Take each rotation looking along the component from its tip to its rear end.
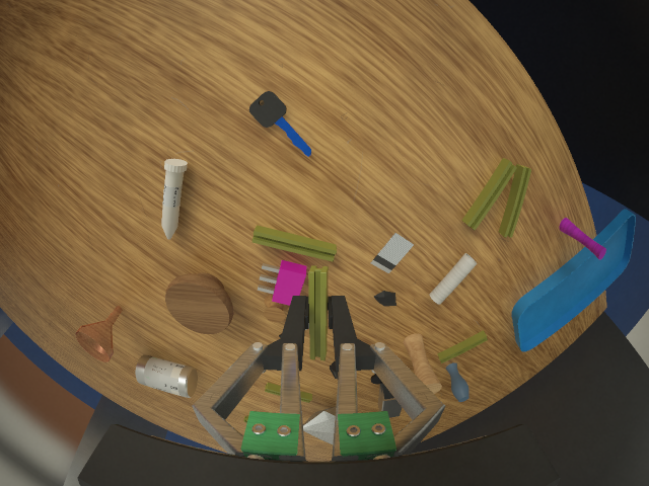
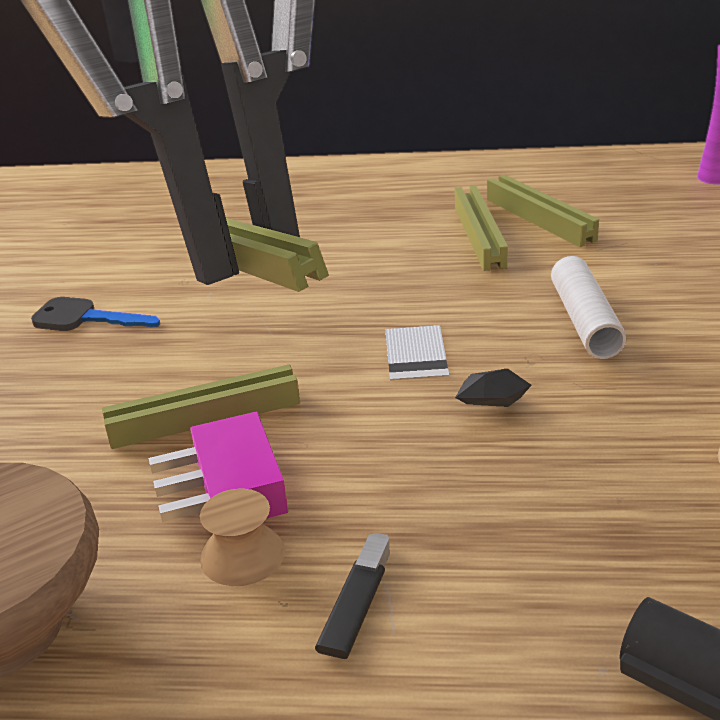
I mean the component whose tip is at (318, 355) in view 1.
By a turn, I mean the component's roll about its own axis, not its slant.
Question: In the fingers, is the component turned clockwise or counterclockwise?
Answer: counterclockwise
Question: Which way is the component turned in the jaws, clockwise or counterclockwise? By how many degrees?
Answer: 8° counterclockwise
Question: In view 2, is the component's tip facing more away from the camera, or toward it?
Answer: toward
